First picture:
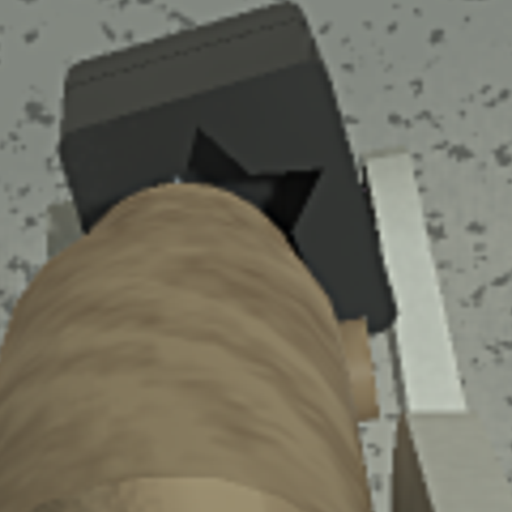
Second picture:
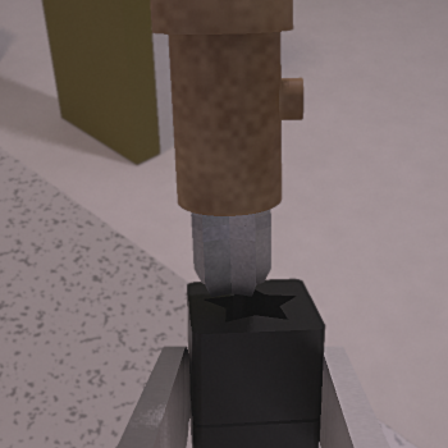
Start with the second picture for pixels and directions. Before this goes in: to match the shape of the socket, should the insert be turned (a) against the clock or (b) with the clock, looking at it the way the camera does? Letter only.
a
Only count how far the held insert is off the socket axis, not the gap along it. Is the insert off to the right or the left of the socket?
It's off to the left.
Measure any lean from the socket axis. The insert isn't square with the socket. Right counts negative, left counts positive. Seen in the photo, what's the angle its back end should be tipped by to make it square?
-2°
